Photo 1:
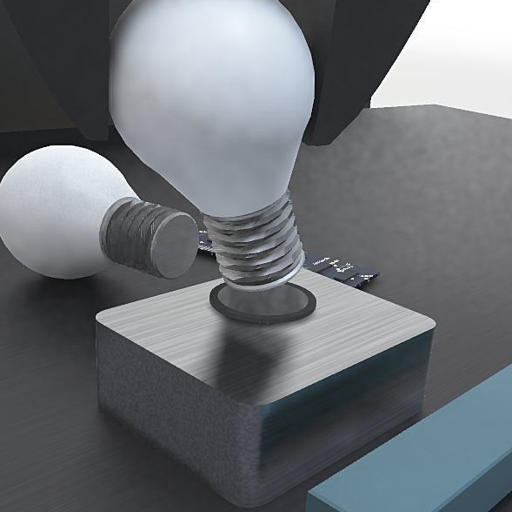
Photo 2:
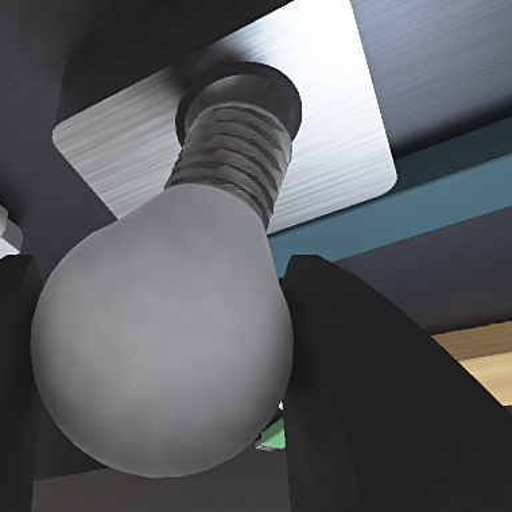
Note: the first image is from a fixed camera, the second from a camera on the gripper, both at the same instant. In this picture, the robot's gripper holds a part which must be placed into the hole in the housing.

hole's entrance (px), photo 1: (263, 297)
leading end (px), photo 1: (264, 267)
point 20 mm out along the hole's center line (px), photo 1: (267, 233)
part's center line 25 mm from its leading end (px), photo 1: (243, 195)
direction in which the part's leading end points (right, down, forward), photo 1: [0.18, 0.79, 0.59]
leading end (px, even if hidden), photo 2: (241, 140)
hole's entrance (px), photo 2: (238, 123)
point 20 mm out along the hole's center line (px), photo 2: (244, 177)
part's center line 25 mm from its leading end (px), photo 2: (210, 220)
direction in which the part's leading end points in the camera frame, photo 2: [0.36, -0.85, 0.39]
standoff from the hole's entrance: 8.8 mm
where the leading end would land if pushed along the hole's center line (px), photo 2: (239, 118)
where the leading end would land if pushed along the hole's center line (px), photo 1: (262, 295)
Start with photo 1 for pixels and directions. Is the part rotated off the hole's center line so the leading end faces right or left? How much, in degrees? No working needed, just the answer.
16° right
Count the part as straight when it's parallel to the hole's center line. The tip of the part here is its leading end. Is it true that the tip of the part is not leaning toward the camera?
Yes
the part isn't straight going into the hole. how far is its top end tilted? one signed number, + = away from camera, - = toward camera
-14°
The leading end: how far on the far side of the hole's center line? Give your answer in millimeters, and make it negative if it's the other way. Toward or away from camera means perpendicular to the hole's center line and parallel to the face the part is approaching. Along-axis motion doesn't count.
1.6
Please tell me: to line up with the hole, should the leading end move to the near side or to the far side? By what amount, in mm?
1.6 mm to the near side
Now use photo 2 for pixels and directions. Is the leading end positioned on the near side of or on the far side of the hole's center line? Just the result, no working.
near side
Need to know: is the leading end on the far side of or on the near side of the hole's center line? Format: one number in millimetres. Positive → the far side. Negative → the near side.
-1.6
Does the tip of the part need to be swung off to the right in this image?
No.
